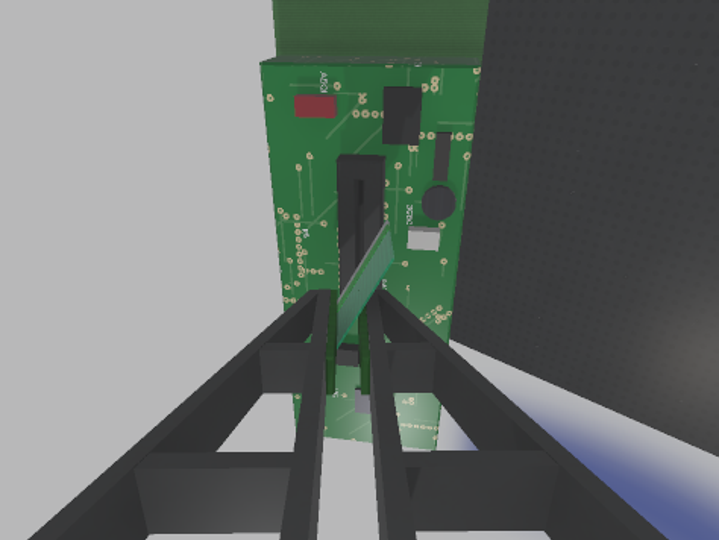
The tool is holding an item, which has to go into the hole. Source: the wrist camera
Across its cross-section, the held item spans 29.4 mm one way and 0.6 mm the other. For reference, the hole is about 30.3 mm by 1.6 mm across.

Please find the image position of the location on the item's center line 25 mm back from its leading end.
[346, 323]
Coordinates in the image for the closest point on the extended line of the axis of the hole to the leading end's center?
[353, 263]
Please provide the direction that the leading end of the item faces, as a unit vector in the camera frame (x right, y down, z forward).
[0.03, -0.36, 0.93]
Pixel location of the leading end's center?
[352, 278]
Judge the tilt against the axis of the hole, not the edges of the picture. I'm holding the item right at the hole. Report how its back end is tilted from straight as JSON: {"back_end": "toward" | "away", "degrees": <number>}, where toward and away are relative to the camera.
{"back_end": "toward", "degrees": 13}
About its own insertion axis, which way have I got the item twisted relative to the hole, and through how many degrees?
Clockwise, through 29 degrees.
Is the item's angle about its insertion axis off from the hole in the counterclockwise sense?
No.
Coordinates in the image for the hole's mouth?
[359, 246]
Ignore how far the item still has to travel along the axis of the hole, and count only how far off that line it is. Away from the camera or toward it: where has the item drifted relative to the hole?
Away from it
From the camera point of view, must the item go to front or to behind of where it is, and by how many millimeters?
To front, 4 mm
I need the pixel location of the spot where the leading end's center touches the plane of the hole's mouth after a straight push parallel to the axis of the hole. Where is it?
[358, 261]
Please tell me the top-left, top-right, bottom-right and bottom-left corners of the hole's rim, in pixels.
[355, 180], [363, 180], [362, 303], [356, 303]
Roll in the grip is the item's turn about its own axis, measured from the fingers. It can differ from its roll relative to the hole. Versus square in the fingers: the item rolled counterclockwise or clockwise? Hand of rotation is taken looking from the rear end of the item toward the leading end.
Clockwise
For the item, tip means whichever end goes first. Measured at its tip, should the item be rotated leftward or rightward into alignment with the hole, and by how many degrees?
Rightward, 4°
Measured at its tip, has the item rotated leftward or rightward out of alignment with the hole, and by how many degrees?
Leftward, 4°
